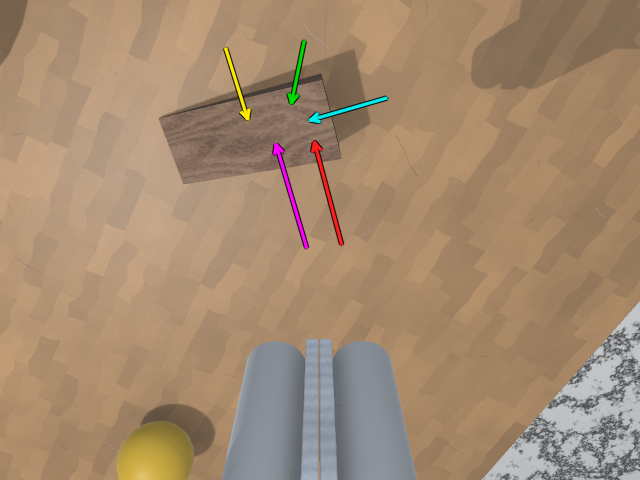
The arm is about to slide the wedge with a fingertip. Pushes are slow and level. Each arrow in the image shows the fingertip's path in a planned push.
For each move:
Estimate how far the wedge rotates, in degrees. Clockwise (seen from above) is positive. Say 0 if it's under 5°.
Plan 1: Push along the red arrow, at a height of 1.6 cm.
-18
